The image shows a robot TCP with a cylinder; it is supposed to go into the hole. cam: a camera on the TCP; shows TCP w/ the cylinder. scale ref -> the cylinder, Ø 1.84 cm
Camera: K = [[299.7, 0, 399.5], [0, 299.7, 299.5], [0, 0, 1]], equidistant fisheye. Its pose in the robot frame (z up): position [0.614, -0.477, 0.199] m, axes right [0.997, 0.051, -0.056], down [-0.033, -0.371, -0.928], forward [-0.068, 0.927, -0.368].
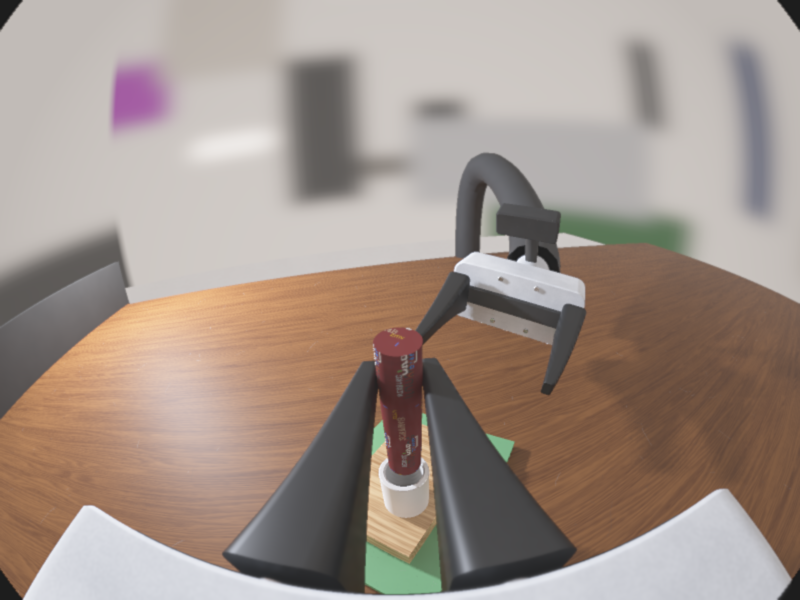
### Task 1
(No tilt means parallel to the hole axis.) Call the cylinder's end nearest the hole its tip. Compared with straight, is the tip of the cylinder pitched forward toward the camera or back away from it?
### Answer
The tip is pitched back away from the camera.
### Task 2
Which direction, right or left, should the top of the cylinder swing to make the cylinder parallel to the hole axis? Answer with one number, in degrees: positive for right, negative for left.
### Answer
0
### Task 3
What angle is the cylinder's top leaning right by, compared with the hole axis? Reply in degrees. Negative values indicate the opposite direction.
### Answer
0
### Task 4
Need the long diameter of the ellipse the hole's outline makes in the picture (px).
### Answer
38
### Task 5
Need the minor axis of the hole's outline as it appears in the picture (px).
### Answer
29
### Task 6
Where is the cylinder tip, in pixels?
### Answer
(404, 461)
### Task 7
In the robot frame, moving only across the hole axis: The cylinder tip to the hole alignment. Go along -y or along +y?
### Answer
-y
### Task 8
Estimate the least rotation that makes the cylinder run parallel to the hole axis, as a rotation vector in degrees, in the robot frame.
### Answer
[-6, -1, 0]
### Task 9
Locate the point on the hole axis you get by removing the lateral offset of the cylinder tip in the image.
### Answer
(403, 465)
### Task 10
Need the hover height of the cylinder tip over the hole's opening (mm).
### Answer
5.0
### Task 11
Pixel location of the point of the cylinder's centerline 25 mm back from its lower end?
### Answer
(403, 435)
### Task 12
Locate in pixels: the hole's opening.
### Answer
(404, 470)
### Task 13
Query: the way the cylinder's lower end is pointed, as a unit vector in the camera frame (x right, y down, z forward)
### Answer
[0.04, 0.88, 0.47]
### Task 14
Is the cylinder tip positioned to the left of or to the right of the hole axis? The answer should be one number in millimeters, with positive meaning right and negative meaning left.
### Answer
0.9
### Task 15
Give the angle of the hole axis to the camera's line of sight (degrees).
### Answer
36
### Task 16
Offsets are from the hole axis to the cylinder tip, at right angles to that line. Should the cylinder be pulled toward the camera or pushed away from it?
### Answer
pulled
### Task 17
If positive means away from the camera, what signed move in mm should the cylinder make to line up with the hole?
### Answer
-3.0 mm
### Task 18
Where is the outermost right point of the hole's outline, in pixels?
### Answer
(422, 469)
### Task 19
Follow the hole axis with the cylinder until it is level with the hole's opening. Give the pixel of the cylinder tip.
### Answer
(405, 466)
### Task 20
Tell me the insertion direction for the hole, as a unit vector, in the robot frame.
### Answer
[0.00, 0.00, -1.00]
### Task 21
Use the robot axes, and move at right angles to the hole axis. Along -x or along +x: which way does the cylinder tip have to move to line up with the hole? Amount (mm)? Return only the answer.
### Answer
0.5 mm -x
